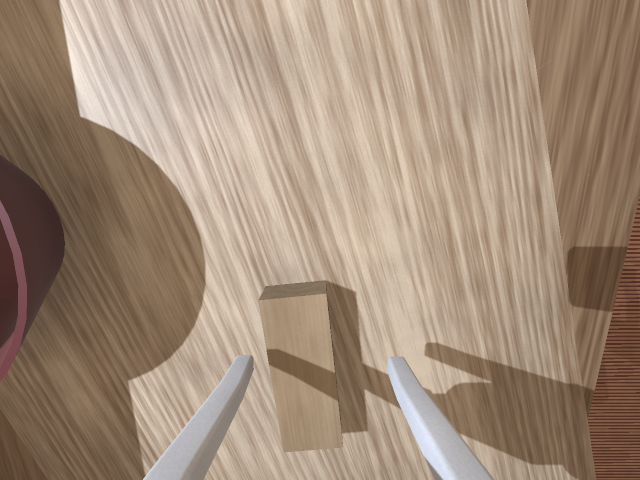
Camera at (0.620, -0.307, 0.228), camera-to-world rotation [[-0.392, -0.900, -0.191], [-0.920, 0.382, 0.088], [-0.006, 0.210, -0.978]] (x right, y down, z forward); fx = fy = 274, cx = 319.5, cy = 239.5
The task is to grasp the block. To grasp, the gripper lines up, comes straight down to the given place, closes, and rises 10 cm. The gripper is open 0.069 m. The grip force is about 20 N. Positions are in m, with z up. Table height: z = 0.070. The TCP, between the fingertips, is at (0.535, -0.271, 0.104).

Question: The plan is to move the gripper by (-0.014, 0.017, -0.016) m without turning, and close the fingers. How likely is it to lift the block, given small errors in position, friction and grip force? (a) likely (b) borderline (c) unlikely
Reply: b

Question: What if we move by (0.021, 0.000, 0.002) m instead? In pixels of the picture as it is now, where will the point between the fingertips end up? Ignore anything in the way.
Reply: (304, 333)

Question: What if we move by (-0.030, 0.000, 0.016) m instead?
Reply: (344, 436)
